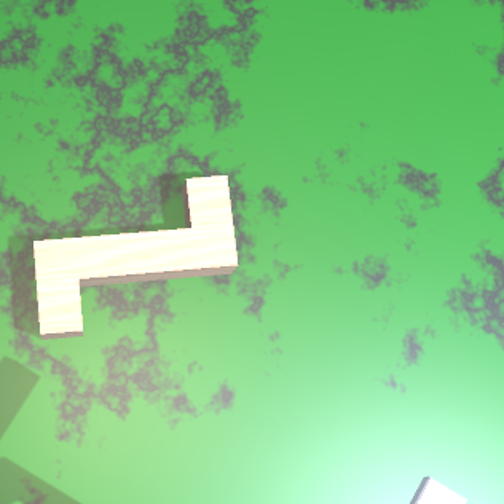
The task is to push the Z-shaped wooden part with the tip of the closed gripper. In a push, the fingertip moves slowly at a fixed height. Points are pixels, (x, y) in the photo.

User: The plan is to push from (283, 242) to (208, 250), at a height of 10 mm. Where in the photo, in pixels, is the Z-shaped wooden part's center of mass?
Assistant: (134, 257)

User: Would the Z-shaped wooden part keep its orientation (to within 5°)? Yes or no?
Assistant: Yes
